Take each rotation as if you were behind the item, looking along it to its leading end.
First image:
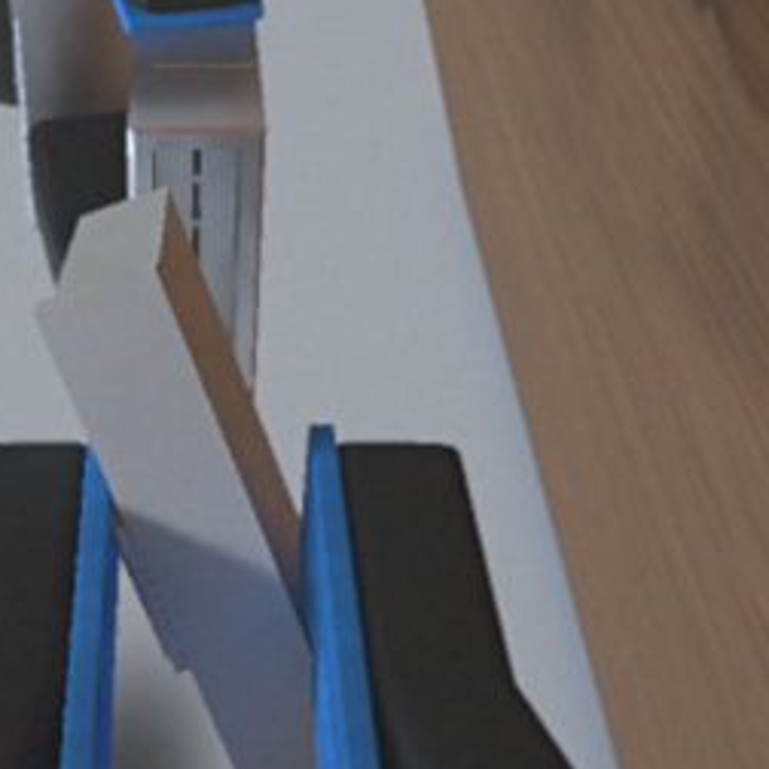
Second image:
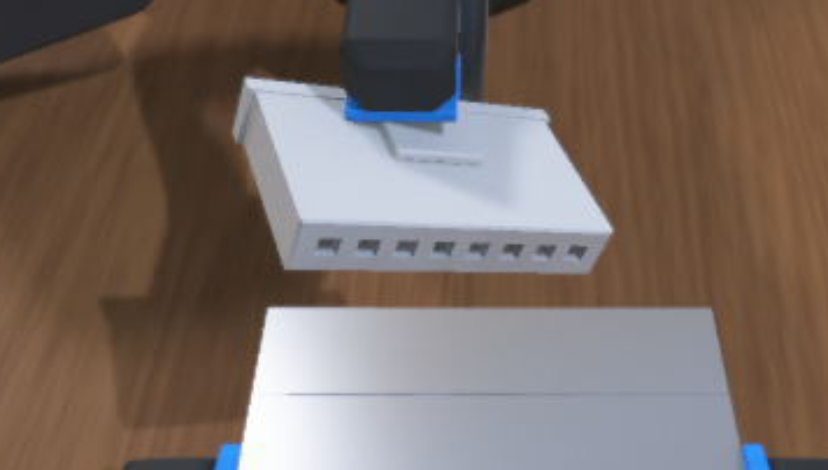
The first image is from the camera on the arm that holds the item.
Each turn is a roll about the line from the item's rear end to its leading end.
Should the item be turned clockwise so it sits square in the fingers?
yes
